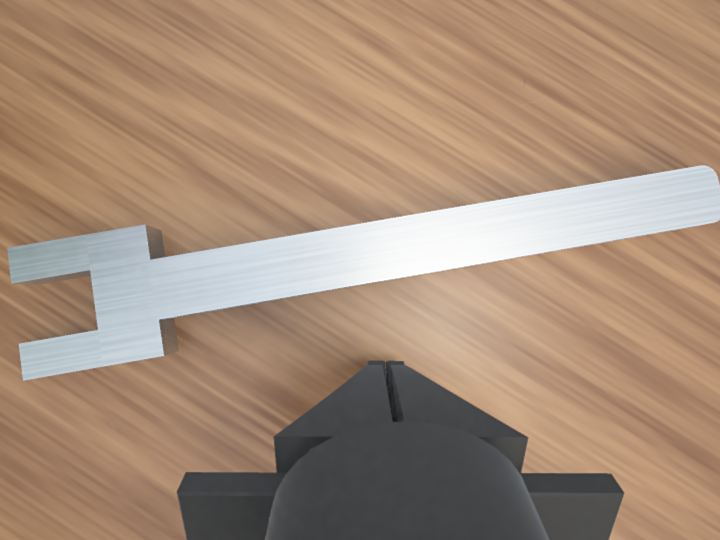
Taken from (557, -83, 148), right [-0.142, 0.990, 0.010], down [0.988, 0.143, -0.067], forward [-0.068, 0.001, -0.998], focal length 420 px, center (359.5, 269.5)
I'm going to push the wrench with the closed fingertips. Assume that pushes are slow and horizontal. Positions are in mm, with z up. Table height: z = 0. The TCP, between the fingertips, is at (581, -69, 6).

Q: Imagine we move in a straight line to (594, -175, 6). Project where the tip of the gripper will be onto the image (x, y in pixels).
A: (61, 368)

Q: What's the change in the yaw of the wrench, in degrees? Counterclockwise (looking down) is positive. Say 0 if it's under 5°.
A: 0

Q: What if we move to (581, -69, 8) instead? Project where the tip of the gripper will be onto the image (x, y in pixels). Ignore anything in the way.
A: (385, 375)

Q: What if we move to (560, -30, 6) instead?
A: (510, 329)
